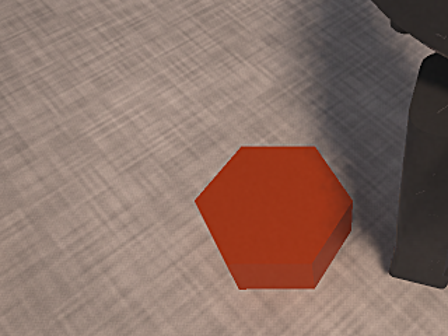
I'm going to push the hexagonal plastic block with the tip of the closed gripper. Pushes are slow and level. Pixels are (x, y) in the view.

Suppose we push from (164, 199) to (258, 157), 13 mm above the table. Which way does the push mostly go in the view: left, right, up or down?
right

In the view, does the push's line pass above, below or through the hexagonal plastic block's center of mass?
Above it

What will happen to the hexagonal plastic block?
It slides, and turns clockwise by about 35° (seen from above).
